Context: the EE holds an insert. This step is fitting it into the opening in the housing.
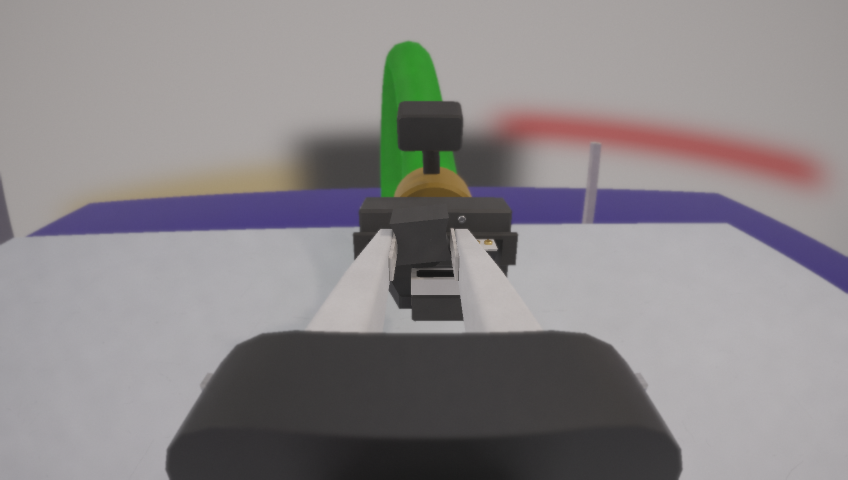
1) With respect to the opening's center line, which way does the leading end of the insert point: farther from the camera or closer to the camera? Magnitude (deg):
farther, 0.1°
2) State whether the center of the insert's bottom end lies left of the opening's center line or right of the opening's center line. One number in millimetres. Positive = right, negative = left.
-7.1
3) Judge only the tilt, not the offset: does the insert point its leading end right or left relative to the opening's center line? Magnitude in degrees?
right, 6.2°
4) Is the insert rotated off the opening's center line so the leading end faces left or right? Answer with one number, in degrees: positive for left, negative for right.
-6.2
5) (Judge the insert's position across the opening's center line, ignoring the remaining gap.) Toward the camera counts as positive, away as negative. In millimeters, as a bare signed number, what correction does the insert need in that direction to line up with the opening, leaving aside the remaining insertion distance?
6.8
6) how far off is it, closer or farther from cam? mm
farther, 6.8 mm
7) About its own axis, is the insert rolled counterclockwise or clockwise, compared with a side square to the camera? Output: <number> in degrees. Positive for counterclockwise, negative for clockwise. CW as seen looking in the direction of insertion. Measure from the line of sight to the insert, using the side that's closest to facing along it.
-2.5
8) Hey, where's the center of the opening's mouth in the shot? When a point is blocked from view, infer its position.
(440, 273)
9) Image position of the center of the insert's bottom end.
(425, 266)
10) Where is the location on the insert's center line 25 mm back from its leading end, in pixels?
(419, 218)
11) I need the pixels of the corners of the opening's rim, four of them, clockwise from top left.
(417, 270), (461, 270), (462, 276), (417, 276)
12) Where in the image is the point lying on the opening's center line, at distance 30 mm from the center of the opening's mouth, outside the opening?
(440, 213)
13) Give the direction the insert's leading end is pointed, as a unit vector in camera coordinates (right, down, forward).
[0.11, 0.93, 0.35]
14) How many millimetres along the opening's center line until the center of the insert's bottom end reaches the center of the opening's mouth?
0.7 mm
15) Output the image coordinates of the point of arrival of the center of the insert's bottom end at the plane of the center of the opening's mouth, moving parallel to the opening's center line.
(425, 267)
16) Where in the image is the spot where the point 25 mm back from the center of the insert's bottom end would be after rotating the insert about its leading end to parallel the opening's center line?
(425, 218)
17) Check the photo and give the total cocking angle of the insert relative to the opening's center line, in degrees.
6.2°
